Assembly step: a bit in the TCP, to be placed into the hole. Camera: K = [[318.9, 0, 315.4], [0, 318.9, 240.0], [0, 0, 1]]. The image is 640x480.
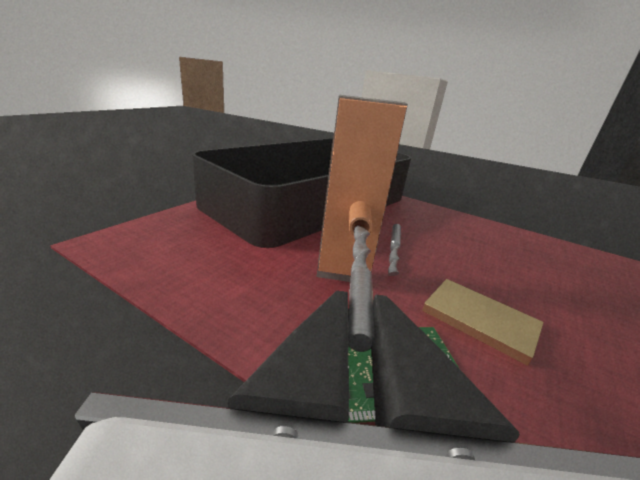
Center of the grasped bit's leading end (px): (362, 231)
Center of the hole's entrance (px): (360, 227)
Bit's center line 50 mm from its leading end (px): (361, 279)
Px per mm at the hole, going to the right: 1.9
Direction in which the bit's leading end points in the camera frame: [0.14, -0.40, 0.91]
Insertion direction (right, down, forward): [0.11, -0.46, 0.88]
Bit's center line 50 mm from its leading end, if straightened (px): (364, 286)

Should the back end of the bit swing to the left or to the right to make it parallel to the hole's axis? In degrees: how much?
Right, 1°

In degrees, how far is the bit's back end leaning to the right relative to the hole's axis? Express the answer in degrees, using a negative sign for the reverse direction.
-1

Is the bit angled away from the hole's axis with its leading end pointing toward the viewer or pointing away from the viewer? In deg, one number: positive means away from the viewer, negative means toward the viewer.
4

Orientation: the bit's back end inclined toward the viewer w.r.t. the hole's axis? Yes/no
Yes
